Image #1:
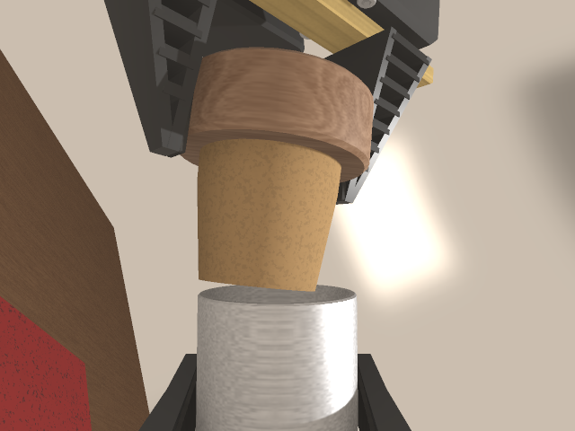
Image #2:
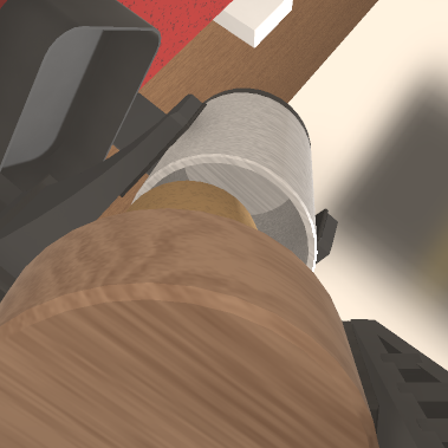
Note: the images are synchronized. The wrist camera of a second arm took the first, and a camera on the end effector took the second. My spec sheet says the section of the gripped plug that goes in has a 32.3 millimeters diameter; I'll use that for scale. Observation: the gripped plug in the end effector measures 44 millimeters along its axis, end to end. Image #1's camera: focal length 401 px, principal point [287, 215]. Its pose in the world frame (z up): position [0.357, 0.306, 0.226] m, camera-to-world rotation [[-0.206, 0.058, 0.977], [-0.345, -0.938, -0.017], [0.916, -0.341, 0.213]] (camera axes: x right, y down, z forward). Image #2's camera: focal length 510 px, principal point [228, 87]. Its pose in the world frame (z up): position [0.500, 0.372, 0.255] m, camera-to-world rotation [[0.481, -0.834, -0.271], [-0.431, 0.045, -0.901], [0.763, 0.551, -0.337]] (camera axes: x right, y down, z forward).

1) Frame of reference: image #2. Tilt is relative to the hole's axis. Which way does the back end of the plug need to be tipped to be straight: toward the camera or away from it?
The back end needs to be tipped away from the camera.

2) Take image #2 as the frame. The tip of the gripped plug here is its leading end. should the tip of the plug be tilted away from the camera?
no

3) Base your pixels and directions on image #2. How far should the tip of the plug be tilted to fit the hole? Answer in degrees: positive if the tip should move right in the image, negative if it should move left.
+7°

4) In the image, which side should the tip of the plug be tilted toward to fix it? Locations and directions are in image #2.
Right
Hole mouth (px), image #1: [277, 291]
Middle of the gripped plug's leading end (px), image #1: [257, 285]
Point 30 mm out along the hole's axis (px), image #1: [277, 163]
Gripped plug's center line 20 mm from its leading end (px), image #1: [267, 197]
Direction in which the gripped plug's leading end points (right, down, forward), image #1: [-0.10, 0.98, -0.15]
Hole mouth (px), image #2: [218, 246]
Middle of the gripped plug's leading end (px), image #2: [188, 246]
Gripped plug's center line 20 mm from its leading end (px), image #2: [177, 321]
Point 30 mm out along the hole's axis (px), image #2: [183, 371]
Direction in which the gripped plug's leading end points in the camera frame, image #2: [0.00, -0.24, 0.97]
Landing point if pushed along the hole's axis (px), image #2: [190, 240]
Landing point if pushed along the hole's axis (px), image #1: [257, 293]

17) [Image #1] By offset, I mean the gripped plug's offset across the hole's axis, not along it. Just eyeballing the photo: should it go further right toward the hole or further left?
It should go further right.

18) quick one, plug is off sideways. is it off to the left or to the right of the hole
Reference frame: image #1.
to the left

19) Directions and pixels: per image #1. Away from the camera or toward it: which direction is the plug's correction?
Away from the camera.
